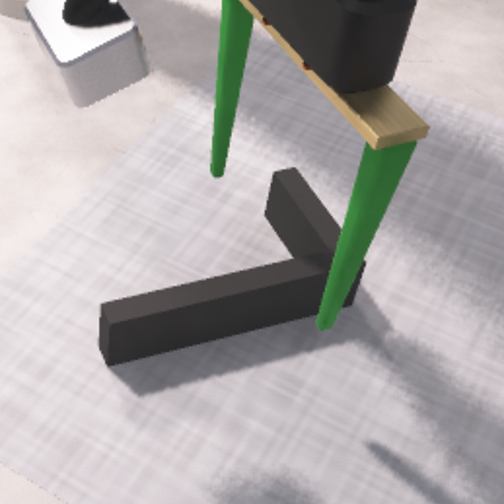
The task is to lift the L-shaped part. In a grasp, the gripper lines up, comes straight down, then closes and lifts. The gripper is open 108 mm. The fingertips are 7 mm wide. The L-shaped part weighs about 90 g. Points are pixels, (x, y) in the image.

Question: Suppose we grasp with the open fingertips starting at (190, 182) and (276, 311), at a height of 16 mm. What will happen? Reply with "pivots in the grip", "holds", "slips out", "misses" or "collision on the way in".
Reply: holds
